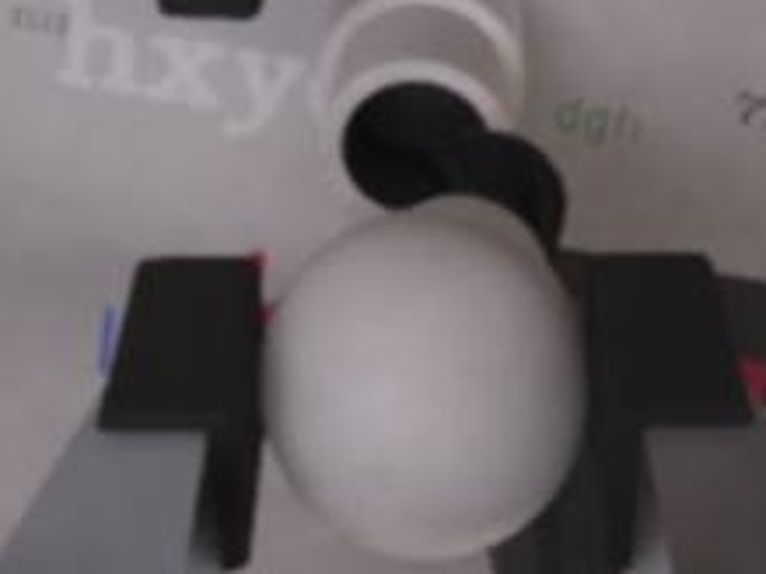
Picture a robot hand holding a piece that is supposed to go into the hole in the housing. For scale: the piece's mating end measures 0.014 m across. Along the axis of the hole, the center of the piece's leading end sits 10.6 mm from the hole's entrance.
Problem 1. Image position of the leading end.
[496, 193]
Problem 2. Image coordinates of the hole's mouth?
[416, 149]
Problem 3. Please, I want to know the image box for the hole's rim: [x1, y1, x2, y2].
[340, 79, 492, 215]
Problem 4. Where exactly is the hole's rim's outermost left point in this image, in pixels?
[340, 147]
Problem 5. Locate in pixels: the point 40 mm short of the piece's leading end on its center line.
[389, 468]
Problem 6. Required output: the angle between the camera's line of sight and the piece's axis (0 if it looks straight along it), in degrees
30°
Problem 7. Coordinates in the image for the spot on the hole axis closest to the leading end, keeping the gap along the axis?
[412, 203]
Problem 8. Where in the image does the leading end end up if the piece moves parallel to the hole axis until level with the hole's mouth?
[494, 138]
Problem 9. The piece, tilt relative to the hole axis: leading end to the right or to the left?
Right
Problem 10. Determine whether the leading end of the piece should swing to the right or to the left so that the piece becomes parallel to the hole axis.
Left
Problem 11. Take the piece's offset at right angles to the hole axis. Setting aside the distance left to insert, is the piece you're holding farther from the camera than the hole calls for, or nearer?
Nearer
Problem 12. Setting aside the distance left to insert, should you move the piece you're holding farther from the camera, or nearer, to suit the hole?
Farther
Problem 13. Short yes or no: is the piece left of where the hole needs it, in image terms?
No
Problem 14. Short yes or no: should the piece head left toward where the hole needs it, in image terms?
Yes
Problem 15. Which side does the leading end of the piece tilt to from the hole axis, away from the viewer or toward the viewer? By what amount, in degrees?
Away, 2°
